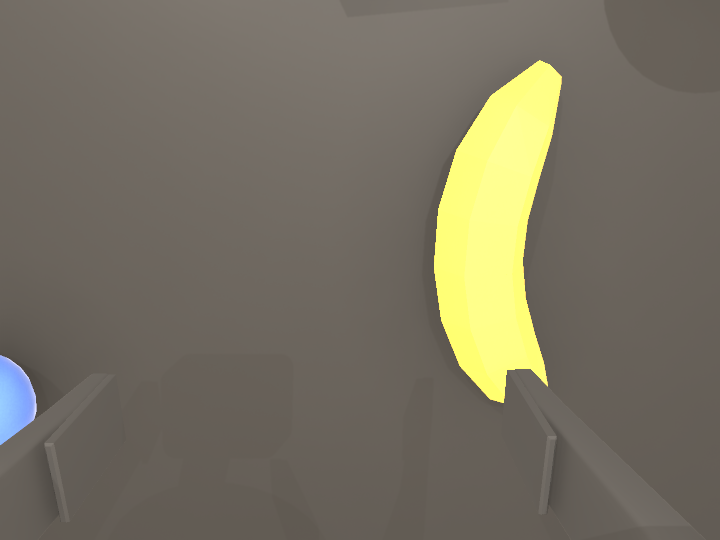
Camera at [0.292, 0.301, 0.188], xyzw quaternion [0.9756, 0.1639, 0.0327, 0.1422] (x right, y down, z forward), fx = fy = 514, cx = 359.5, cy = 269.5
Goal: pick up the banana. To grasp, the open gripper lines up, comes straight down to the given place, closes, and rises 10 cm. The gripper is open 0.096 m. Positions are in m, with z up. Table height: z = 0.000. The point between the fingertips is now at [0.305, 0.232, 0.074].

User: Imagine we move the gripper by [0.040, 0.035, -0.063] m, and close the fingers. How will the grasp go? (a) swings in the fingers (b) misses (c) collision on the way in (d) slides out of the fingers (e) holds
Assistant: e
